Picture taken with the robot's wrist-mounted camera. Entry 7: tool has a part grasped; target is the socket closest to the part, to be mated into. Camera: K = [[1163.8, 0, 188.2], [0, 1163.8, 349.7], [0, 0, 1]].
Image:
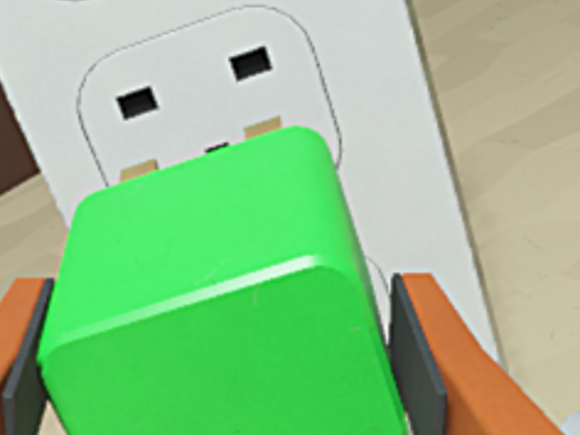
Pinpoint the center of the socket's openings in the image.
(210, 130)
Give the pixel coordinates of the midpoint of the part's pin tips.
(222, 201)
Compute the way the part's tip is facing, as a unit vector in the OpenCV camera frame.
[0.02, -0.51, 0.86]
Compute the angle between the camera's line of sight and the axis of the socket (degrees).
20 degrees
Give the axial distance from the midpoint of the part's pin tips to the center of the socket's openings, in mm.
21 mm
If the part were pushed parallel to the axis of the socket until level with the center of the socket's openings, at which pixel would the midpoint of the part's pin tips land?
(221, 155)
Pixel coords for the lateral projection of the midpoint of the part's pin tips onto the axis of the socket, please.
(210, 174)
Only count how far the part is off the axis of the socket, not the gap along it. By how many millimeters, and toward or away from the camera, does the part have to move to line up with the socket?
5 mm toward the camera.
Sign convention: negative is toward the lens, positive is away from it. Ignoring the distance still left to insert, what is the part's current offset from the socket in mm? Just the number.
5
